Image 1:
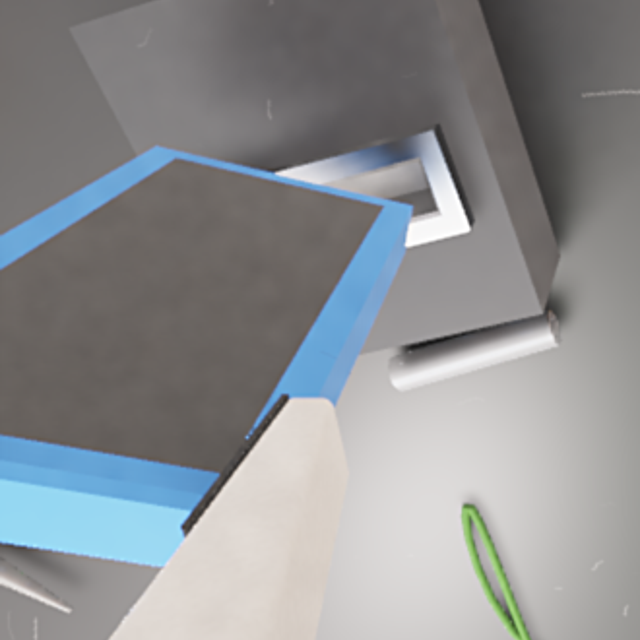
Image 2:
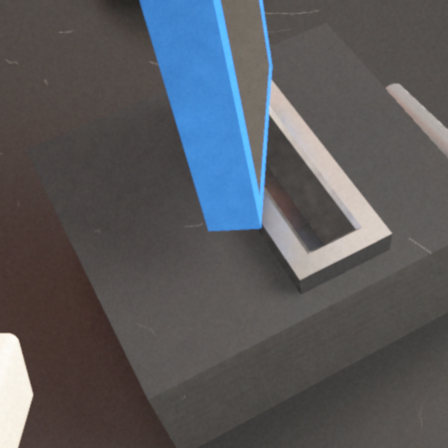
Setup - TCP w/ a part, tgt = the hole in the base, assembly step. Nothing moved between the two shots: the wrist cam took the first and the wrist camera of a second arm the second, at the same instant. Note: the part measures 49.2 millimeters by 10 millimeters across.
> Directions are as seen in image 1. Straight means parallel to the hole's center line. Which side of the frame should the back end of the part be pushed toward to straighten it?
Left
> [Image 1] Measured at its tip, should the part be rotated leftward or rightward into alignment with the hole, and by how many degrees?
Rightward, 7°
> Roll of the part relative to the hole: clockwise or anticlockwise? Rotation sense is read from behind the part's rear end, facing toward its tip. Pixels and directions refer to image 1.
Clockwise
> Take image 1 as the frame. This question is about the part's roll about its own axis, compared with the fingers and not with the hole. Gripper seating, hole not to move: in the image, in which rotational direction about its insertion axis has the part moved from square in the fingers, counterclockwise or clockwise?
Clockwise
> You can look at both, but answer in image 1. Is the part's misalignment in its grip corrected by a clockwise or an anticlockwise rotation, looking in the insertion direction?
Anticlockwise
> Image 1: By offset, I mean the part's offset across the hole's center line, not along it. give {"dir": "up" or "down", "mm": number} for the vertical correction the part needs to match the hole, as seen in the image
{"dir": "down", "mm": 7}
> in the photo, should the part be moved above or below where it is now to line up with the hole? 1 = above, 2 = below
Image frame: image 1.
2
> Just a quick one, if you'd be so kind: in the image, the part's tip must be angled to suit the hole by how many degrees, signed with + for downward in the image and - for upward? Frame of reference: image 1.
-2°
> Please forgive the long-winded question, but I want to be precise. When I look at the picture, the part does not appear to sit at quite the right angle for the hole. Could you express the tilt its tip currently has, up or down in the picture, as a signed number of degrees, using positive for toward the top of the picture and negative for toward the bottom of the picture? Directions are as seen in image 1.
-2°
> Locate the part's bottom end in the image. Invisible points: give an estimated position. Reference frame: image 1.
[287, 199]
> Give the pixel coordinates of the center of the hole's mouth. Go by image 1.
[318, 216]
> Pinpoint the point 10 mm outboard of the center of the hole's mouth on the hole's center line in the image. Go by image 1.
[301, 232]
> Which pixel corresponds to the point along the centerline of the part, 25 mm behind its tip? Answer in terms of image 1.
[247, 240]
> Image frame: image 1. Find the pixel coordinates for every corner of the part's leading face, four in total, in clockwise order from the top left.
[165, 152], [406, 208], [401, 242], [164, 189]
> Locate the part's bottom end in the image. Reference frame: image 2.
[244, 145]
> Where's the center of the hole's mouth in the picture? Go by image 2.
[274, 157]
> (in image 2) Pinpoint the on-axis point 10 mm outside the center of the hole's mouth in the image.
[271, 125]
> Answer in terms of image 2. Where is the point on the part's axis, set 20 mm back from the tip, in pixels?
[227, 63]
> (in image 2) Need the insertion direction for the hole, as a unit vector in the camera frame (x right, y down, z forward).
[0.05, 0.49, 0.87]
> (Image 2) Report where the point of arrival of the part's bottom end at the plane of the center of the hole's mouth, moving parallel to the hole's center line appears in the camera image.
[248, 171]
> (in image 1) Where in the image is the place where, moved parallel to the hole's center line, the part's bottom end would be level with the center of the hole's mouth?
[302, 186]
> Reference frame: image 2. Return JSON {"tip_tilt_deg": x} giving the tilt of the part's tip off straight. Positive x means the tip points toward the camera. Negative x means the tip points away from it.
{"tip_tilt_deg": 7}
